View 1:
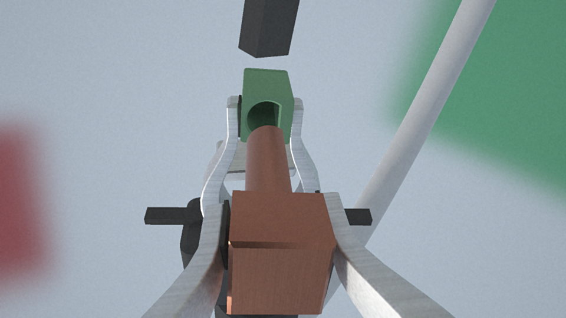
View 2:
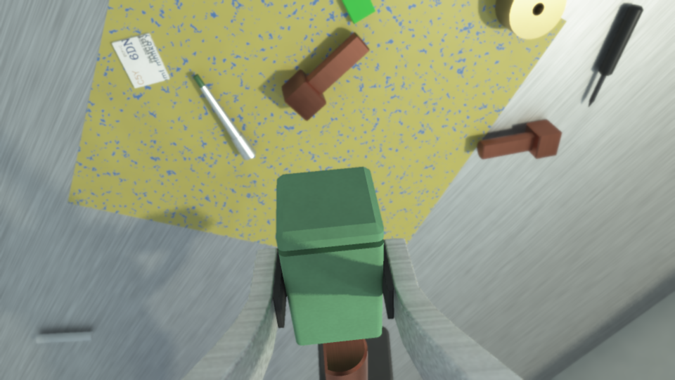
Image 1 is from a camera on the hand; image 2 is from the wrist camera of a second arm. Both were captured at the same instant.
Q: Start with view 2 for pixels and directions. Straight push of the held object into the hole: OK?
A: Yes. It's lined up and straight, so push it straight in.
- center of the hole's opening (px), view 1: (266, 120)
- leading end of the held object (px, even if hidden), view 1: (268, 144)
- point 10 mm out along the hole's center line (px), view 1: (267, 131)
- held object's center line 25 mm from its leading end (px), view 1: (271, 182)
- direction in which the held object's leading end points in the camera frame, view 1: [-0.07, -0.51, 0.86]
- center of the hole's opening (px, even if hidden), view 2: (335, 305)
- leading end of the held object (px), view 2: (339, 347)
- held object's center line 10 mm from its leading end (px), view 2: (340, 365)
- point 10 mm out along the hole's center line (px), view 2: (337, 326)
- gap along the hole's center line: 20.8 mm
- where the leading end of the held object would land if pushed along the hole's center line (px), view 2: (335, 305)
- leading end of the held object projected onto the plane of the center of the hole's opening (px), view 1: (266, 120)
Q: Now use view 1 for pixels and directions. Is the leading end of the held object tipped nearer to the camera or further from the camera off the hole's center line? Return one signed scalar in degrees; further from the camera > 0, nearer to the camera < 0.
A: 0
